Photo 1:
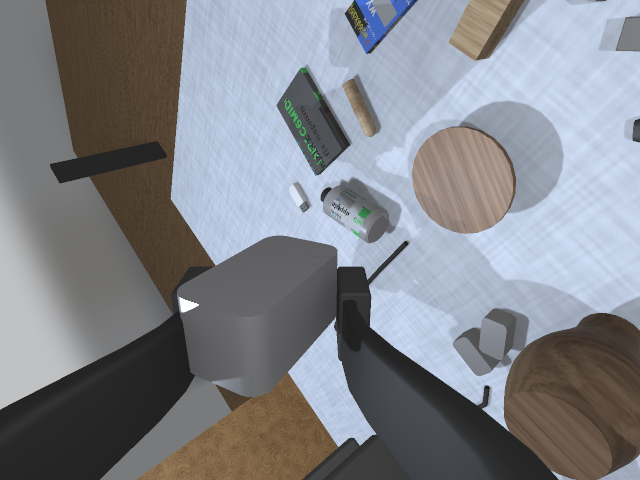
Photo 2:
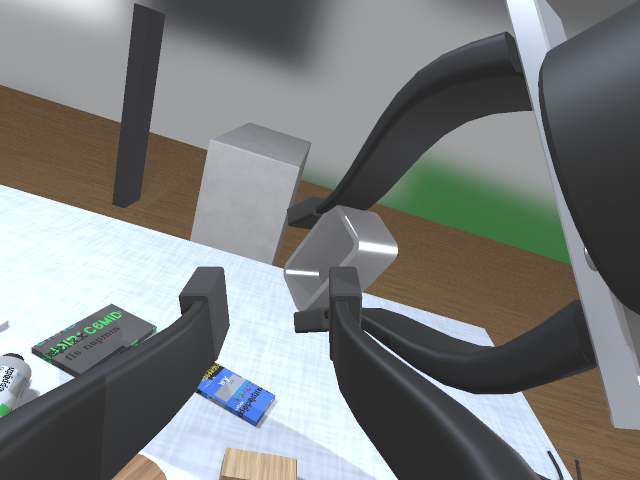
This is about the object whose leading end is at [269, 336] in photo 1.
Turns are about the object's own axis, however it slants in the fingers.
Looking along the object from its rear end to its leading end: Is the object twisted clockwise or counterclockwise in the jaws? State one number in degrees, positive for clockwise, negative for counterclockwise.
27.8
